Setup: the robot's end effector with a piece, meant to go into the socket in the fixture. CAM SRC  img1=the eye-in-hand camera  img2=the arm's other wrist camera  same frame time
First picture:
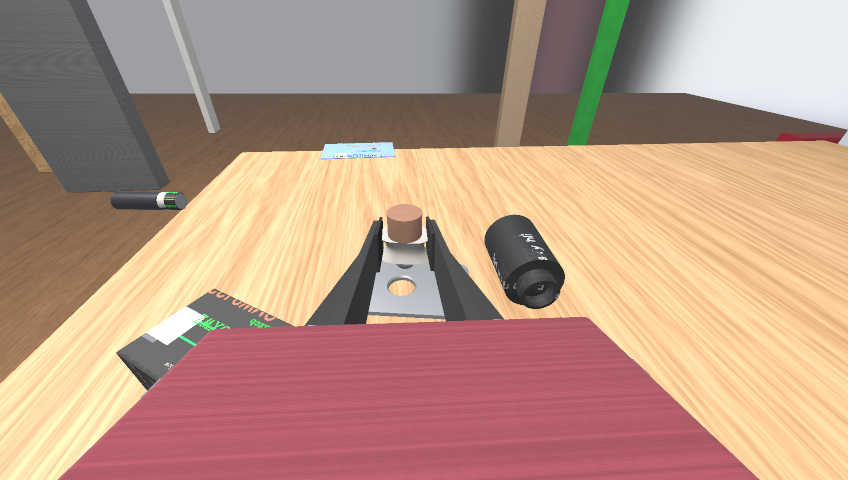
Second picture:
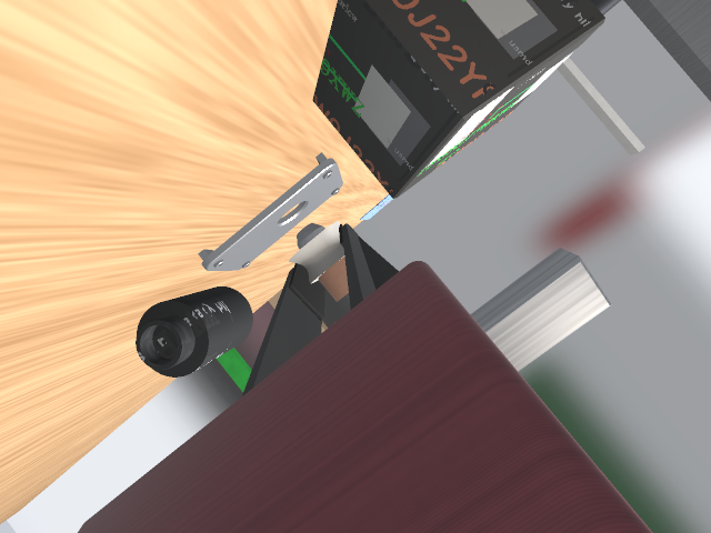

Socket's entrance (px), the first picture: [401, 285]
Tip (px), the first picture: [405, 263]
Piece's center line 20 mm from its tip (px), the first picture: [404, 235]
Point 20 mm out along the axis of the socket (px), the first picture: [401, 257]
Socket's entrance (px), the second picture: [292, 213]
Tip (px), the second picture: [304, 229]
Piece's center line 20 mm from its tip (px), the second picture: [332, 263]
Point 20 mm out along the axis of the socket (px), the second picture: [322, 250]
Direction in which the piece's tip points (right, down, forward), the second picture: [-0.63, -0.78, 0.03]
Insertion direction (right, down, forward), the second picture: [-0.63, -0.78, 0.03]
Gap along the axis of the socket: 6.3 mm
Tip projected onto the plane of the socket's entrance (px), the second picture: [296, 218]
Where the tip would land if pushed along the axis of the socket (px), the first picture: [405, 272]
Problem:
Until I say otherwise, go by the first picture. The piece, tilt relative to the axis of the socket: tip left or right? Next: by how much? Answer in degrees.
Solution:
0°
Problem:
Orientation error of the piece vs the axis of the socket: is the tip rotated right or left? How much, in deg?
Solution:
0°
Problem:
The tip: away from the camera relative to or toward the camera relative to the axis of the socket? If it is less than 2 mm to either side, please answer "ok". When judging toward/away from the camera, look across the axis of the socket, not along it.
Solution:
Away
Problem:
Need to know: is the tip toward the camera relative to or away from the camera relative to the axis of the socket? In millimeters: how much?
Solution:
Away, 11.3 mm
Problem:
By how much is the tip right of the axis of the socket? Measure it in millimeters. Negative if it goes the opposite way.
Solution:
+2.3
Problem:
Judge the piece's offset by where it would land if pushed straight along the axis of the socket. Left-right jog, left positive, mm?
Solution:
2.3 mm
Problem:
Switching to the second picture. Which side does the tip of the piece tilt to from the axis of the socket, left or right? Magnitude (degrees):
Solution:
0°
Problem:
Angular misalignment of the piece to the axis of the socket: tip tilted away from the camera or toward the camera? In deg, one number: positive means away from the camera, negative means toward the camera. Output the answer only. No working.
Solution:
0
